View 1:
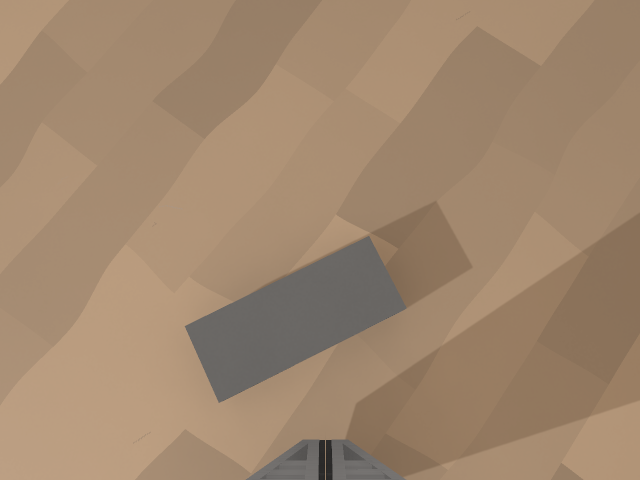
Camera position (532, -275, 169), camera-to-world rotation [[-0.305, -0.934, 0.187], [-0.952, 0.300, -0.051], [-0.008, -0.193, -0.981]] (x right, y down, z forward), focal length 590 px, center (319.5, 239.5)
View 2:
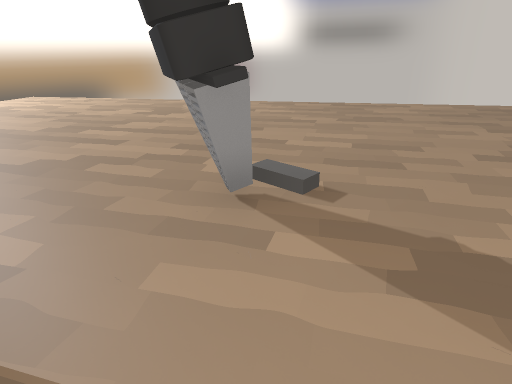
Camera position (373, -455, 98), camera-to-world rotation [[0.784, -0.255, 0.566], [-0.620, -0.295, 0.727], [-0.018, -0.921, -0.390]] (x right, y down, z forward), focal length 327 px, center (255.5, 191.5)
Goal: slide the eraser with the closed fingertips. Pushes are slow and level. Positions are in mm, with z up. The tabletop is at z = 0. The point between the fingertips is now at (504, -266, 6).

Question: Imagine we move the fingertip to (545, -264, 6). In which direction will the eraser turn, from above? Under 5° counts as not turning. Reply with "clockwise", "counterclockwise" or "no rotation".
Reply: clockwise
